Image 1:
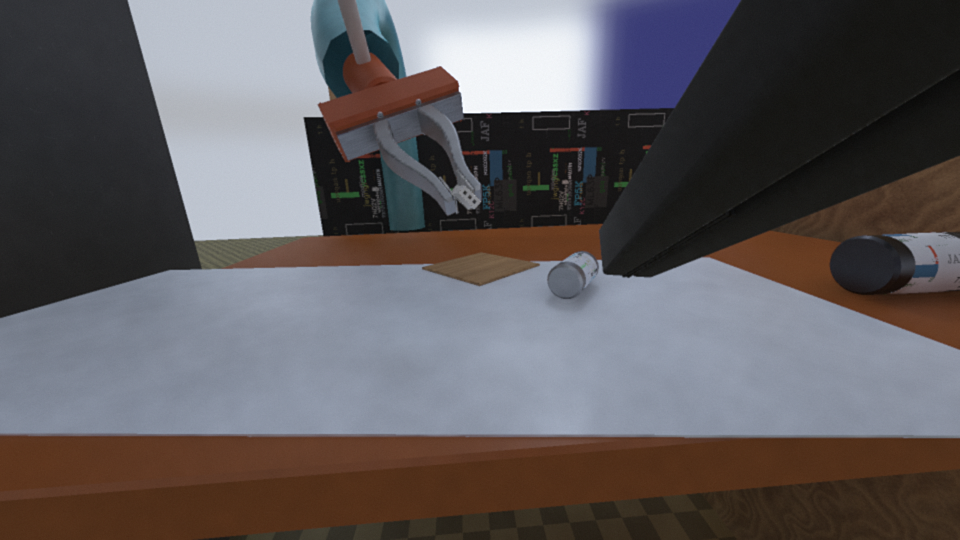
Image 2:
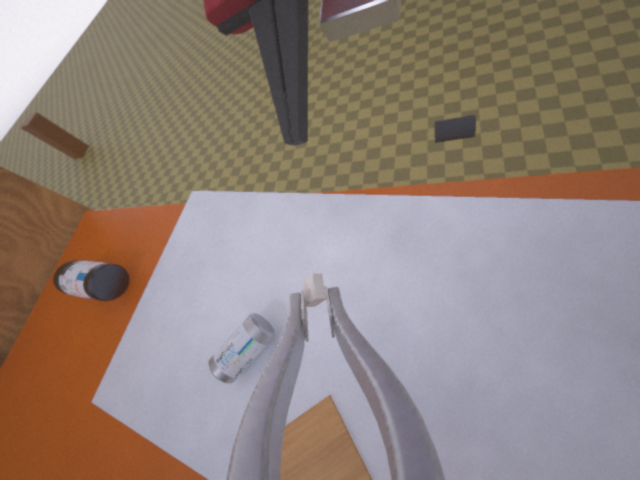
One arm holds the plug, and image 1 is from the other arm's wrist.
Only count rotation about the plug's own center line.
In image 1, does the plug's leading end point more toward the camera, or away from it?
Toward

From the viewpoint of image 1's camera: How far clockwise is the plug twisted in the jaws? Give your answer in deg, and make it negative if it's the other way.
-27
